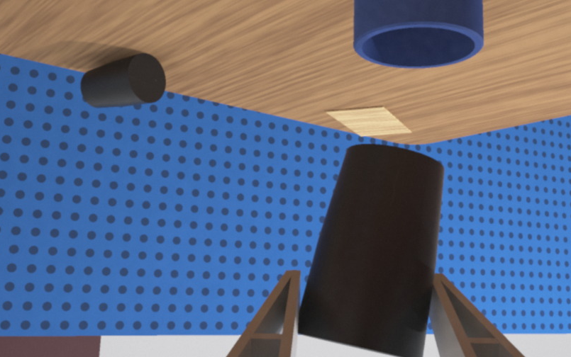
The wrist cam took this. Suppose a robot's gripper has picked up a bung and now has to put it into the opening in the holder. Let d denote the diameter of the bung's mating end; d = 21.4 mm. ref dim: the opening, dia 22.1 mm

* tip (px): (395, 160)
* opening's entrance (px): (417, 48)
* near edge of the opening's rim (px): (418, 27)
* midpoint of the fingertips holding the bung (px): (364, 288)
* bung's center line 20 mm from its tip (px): (373, 266)
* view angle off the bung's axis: 74.5°
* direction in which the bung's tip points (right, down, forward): [0.22, -0.94, 0.27]
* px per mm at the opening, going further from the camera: 1.8
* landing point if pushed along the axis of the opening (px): (395, 42)

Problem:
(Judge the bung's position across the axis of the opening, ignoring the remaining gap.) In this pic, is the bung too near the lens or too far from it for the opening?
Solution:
Too near

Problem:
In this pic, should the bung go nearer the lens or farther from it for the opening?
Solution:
Farther

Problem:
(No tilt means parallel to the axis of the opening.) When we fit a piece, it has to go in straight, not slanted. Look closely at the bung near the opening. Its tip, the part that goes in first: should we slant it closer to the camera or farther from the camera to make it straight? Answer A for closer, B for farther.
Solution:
A

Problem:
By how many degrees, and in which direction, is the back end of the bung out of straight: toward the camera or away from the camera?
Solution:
4.7°, toward the camera

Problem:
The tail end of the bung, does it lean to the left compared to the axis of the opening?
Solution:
yes

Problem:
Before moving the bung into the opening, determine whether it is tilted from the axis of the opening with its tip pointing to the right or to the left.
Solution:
right
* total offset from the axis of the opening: 5 mm
